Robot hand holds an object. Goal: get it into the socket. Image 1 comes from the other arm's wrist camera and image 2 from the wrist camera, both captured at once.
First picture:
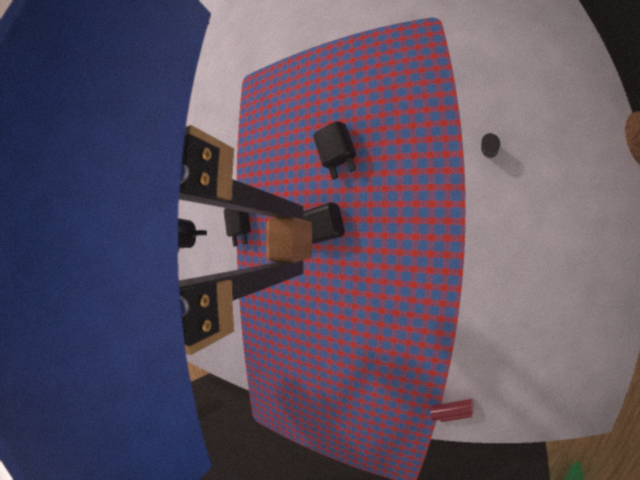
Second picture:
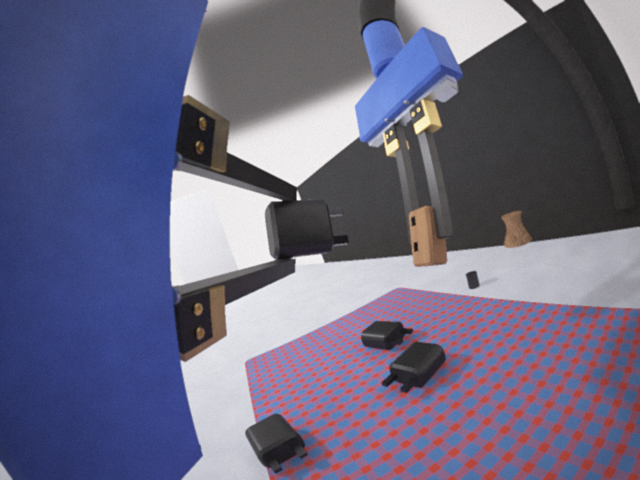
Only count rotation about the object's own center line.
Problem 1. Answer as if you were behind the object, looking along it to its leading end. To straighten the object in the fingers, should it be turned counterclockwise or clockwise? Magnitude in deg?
Clockwise, 15.4 degrees

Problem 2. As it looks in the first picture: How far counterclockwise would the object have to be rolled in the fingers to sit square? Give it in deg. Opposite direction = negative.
15.4

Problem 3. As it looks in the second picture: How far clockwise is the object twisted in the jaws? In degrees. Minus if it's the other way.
-15.4

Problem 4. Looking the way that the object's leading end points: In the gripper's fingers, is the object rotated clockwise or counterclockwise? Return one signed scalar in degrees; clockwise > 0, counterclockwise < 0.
-15.4
